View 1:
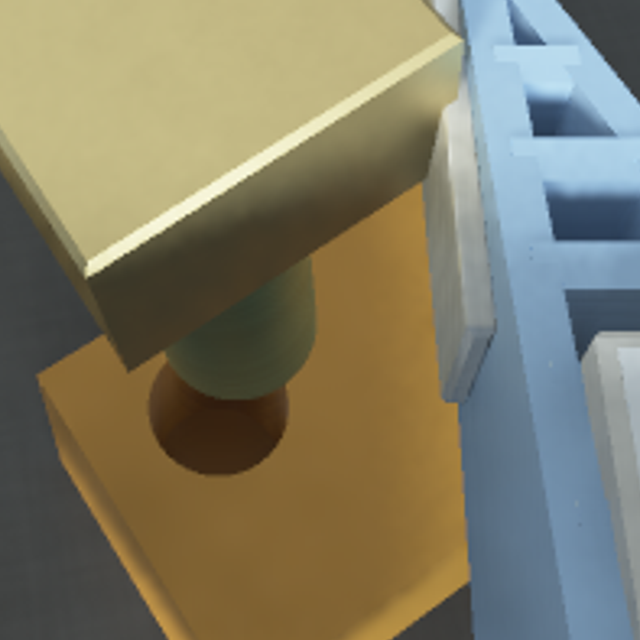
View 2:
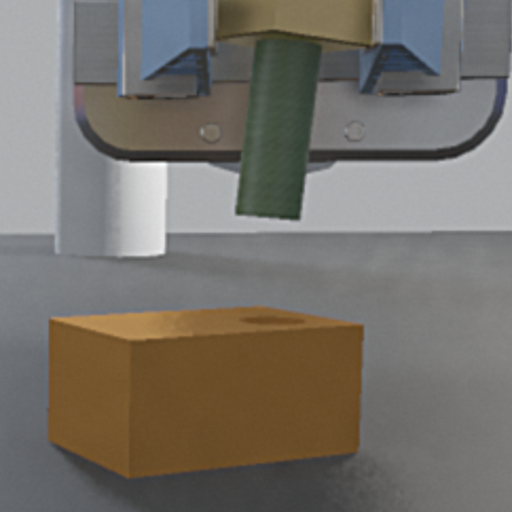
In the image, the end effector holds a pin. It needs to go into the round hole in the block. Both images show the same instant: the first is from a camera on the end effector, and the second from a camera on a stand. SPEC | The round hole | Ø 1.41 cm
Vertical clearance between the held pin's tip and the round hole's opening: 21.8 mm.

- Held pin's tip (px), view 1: [238, 322]
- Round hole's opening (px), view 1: [218, 405]
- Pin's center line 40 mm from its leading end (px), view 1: [185, 99]
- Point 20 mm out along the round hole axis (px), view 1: [218, 326]
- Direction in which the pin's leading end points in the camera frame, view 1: [0.09, 0.53, 0.84]
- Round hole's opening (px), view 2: [272, 320]
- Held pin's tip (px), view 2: [267, 218]
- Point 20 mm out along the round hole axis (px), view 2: [275, 226]
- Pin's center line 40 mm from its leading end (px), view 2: [290, 25]
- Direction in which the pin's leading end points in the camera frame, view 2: [-0.09, 0.99, 0.12]
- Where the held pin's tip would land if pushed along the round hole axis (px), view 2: [264, 320]
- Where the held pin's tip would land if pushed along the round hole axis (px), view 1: [235, 409]
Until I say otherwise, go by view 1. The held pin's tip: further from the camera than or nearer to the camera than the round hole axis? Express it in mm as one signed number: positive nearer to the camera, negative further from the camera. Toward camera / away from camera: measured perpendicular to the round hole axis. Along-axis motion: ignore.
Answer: +0.3
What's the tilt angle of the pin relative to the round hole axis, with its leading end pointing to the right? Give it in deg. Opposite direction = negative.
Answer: +5
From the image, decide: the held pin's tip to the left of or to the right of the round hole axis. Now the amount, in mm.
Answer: Right, 1.7 mm
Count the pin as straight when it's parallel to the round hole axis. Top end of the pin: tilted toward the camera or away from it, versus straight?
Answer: Toward
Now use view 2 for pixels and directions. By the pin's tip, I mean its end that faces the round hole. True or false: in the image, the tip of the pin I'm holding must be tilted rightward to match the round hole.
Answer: True
